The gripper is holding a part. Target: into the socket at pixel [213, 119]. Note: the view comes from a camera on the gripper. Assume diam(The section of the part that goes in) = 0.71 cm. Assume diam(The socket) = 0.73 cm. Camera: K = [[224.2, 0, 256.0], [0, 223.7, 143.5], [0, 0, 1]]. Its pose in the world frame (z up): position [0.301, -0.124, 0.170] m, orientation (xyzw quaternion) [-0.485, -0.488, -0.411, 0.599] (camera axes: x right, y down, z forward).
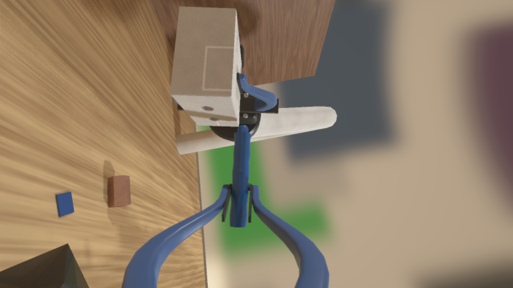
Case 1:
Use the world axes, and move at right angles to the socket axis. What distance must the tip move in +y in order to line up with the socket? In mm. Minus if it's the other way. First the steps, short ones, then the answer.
Move right ≈ -20.0 mm, along [0.21, 0.12, 0.97]
Move away from the camera ≈ 0.9 mm, along [-0.03, 0.99, -0.12]
y: -20.0 × 0.12 + 0.9 × 0.99 = -1.5 mm
So: -1.5

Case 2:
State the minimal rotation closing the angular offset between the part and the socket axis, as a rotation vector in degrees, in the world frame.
[0, -1, 0]

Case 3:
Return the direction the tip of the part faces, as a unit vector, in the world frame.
[-0.97, 0.00, 0.23]

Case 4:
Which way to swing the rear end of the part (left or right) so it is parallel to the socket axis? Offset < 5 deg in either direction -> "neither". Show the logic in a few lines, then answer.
Tip at (243, 126)
50 mm back along its center line: (239, 203)
If it were straight, that would be at (239, 203)
The difference has a component of 0.8 px left
At about 1.6 px/mm, that's 0.8 / 1.6 = 0.5 mm
Its rear end leans asin(0.5 / 50) = 1° that way, so its tip points right
So: neither

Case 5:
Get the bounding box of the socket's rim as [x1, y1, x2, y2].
[207, 117, 218, 121]

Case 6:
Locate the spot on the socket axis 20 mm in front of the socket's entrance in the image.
(211, 149)

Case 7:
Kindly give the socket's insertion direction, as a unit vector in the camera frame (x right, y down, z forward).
[0.03, -0.98, 0.19]

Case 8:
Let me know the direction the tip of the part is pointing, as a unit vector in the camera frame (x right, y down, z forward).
[0.04, -0.98, 0.19]

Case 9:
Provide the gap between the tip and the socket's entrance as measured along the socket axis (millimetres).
3.6

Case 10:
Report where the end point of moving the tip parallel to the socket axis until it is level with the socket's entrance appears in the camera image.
(243, 121)
